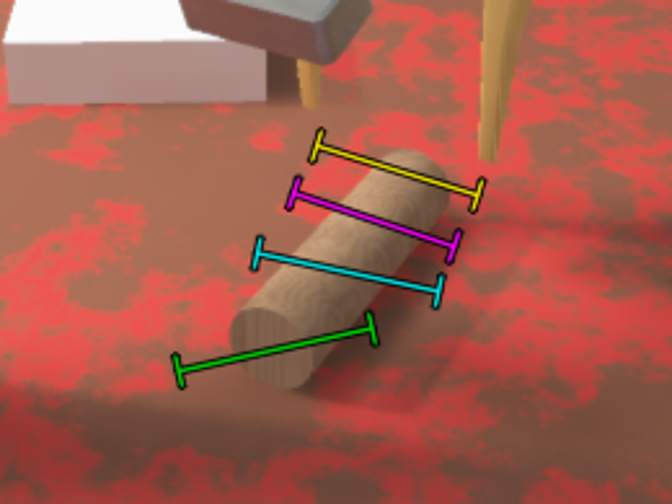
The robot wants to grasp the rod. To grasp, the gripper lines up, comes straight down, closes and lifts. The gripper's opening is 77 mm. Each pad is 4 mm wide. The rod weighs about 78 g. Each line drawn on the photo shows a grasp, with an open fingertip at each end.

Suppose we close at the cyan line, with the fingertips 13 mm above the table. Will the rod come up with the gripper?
Yes
